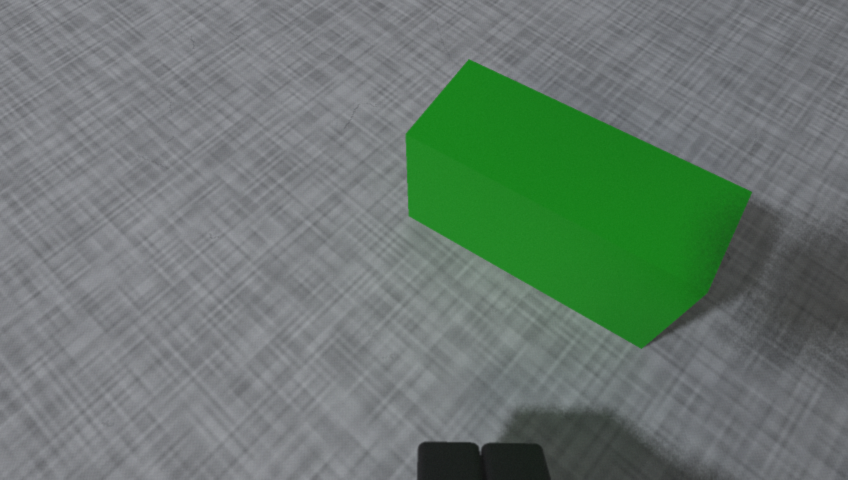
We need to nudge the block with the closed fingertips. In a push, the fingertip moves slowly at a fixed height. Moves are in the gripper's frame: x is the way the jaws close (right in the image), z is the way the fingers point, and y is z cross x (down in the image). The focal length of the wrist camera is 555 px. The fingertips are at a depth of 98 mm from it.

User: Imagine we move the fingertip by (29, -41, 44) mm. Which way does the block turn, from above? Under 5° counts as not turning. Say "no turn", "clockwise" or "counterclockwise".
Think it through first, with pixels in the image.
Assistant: The push goes from (478, 468) to (597, 186).
In the image, it goes mostly up.
The center of mass is at (556, 205). Projected to the push's height, it's at (560, 195).
The push's line passes right of the center of mass.
Pushing up, right of the center of mass, turns it counterclockwise.
Answer: counterclockwise

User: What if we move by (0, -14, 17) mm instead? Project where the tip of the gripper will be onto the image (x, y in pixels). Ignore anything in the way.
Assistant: (474, 349)

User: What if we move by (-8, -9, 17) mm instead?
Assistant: (431, 371)
